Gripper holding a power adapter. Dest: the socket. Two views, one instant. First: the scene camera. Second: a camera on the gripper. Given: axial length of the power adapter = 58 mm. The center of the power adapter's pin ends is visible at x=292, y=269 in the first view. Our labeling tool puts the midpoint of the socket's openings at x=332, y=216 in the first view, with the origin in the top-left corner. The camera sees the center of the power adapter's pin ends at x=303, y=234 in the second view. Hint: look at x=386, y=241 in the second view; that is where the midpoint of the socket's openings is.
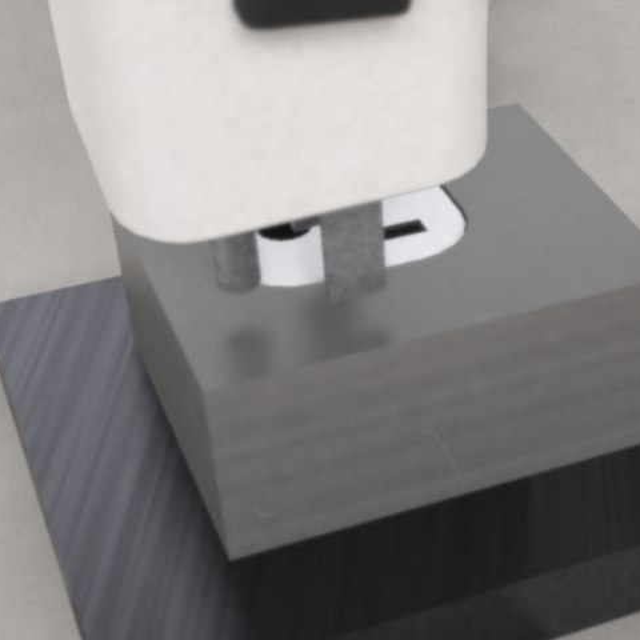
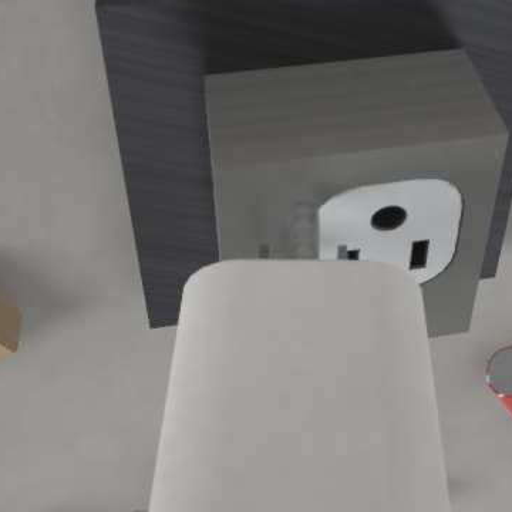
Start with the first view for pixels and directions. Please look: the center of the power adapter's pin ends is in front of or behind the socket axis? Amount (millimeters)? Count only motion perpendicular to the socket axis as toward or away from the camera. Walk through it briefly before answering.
The first view: tip at x=292, y=269, socket at x=332, y=216
The second view: tip at x=303, y=234, socket at x=386, y=241
Let g be the gap along the axis, d the offset away from the first view's camera, and s the offset to the right in the first view
s ≈ -5.1 mm
In the first view it looks -5.3 mm out along the axis: 0.87 g + 0.49 d + 0.01 s = -5.3
In the second view it looks -12.5 mm across the axis (right is positive): 0.88 d - 0.48 s = -12.5
Solving: g = 3.5 mm, d = -17.0 mm
=> in front, 17.0 mm
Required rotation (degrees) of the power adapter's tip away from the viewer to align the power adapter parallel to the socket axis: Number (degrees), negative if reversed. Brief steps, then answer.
If it were straight, the power adapter would be seen about 59° from end-on
It's seen about 49° from end-on
Its rear end leans 59 - 49 = 10° toward the viewer, so its tip points away from the viewer
=> -10
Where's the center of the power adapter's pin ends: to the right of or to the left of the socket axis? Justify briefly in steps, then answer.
Tip at x=292, y=269, socket at x=332, y=216
Gap along the axis ≈ 3.6 mm
Pushed straight in, it lands at x=295, y=296
Its miss has a component of 45.2 px to the left
Scale that way ≈ 8.89 px/mm
Offset = 45.2 / 8.89 = 5.1 mm
=> left
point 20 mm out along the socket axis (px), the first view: x=316, y=60
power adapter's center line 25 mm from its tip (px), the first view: x=272, y=78
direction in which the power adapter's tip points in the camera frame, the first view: [-0.05, 0.71, 0.70]
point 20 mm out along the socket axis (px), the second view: x=418, y=344
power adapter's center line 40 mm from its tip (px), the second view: x=300, y=495
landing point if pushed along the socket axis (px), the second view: x=299, y=217
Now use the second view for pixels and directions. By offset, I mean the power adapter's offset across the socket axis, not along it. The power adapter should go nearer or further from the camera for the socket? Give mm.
Further, 12.0 mm.
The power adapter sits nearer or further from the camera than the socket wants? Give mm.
Nearer, 12.0 mm.
